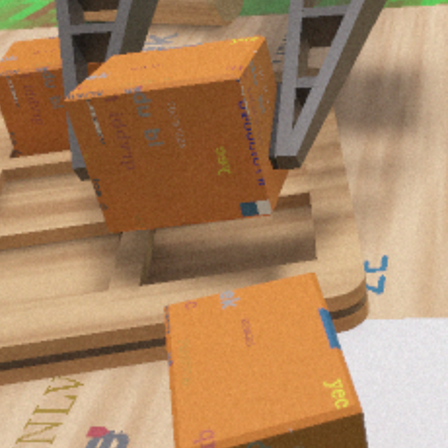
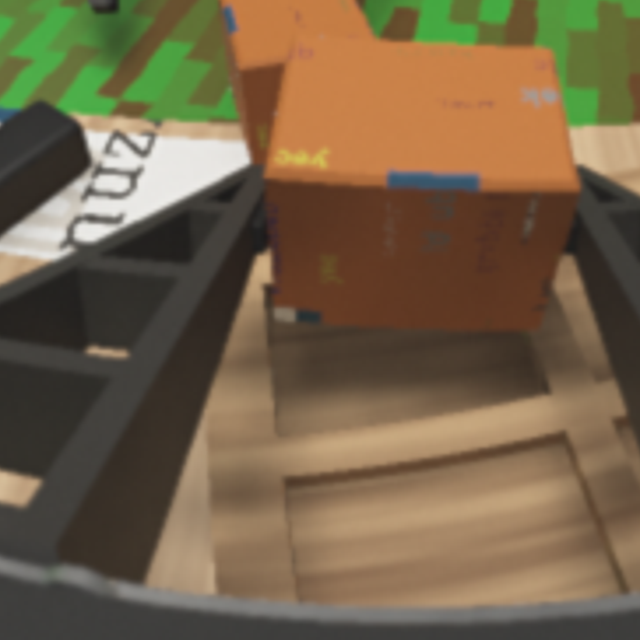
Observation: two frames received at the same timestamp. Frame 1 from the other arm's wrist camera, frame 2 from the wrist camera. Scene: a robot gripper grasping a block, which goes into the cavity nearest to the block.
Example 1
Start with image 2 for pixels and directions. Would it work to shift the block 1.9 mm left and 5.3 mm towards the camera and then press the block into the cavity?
Not yet. Swing the block's rear end 4° left and 4° away from the camera, pivoting on its leading end. Twist it 11° counterclockwise, as seen from its rear end. Then make that move, and guide it straight in.
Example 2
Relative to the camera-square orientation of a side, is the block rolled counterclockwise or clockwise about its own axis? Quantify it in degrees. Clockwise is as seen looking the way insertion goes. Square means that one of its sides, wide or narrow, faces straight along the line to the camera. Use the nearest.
Counterclockwise, 4°
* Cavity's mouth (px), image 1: [230, 235]
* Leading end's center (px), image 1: [206, 197]
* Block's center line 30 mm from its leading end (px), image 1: [172, 76]
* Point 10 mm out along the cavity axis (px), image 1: [222, 201]
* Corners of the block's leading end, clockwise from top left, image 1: [151, 181], [289, 165], [269, 215], [115, 232]
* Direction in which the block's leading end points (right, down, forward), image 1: [0.16, 0.88, 0.44]
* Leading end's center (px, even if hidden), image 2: [408, 258]
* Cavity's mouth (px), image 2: [398, 340]
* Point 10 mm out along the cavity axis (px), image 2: [396, 302]
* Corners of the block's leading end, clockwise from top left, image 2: [300, 190], [516, 200], [530, 328], [283, 318]
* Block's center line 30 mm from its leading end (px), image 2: [422, 119]
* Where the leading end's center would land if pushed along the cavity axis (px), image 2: [409, 314]
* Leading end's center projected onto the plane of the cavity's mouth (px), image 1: [218, 248]
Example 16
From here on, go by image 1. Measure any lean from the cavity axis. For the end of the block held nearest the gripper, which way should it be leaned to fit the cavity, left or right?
right
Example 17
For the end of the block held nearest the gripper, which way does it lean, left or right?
left
